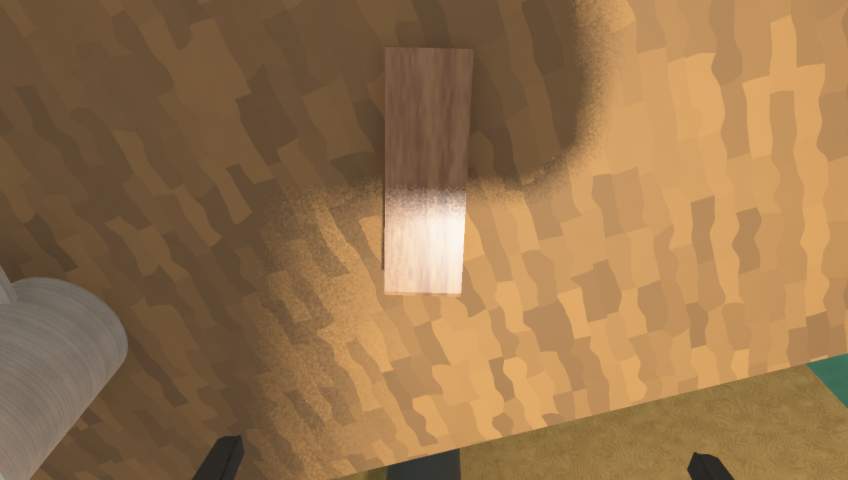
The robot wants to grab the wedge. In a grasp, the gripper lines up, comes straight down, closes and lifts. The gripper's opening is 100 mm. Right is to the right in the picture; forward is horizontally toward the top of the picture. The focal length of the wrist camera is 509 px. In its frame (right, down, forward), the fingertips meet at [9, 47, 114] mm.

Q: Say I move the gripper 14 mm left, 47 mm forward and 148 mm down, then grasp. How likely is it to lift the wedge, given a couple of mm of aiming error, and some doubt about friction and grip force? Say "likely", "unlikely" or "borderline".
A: borderline

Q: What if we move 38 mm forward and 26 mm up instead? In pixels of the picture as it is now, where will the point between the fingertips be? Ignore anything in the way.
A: [484, 420]

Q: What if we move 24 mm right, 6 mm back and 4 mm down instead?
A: [567, 458]
